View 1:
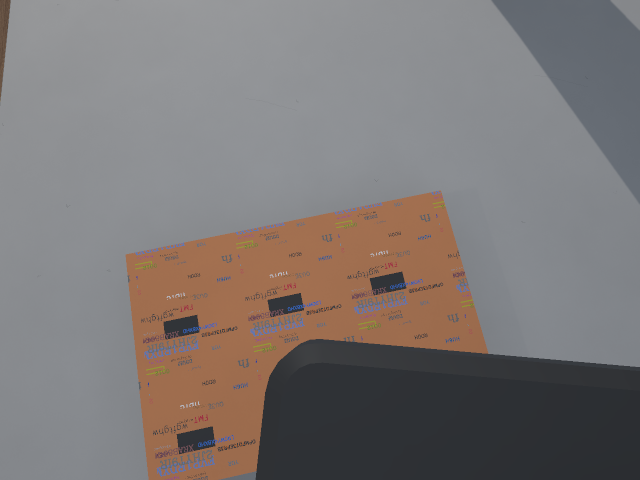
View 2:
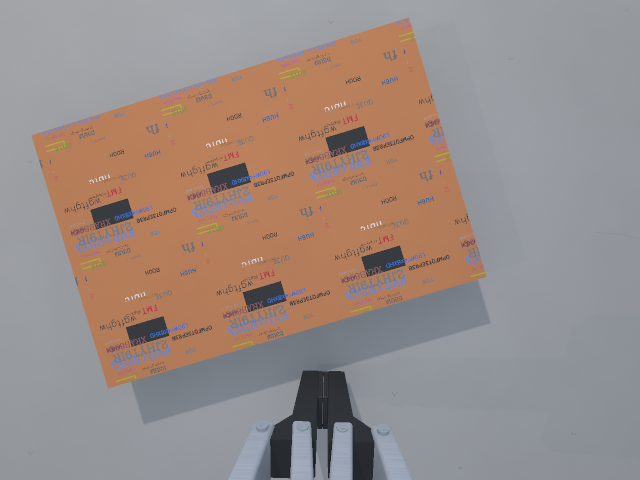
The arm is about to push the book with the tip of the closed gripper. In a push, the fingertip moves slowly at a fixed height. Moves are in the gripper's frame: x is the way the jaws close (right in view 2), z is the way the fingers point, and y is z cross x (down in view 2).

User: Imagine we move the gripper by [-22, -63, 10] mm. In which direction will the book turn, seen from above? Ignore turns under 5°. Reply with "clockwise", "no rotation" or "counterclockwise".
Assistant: no rotation

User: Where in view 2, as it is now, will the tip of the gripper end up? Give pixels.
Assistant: [281, 257]

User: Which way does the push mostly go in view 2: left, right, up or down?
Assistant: up
